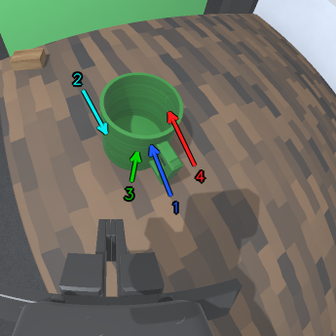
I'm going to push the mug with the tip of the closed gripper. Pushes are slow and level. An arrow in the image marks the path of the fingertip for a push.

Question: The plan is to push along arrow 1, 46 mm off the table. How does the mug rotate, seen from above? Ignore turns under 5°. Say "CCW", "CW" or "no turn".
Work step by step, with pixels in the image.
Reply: The push goes from (170, 194) to (151, 146).
In the image, it goes mostly up.
The center of mass is at (139, 131). Projected to the push's height, it's at (141, 124).
The push's line passes through the center of mass.
Pushing up, through the center of mass, slides it with almost no turn.
Answer: no turn
